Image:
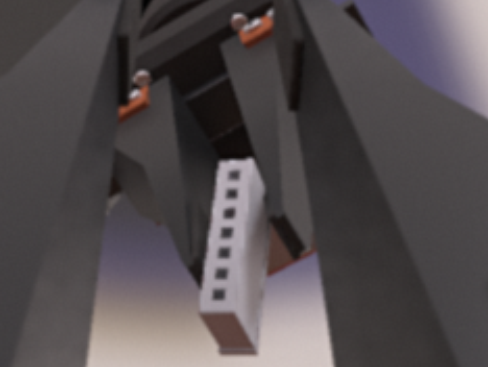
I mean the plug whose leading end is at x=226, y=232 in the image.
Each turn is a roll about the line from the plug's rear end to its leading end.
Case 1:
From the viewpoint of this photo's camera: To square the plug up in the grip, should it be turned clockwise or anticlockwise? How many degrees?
26° anticlockwise
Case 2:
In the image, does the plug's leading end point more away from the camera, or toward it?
toward
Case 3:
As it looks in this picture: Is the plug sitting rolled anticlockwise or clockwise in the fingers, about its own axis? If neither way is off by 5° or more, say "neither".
clockwise
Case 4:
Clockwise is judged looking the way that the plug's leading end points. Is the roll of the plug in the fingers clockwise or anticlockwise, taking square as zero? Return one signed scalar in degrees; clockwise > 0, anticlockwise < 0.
-26
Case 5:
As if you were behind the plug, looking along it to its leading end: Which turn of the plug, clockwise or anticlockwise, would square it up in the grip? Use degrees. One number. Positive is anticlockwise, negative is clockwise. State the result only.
-26
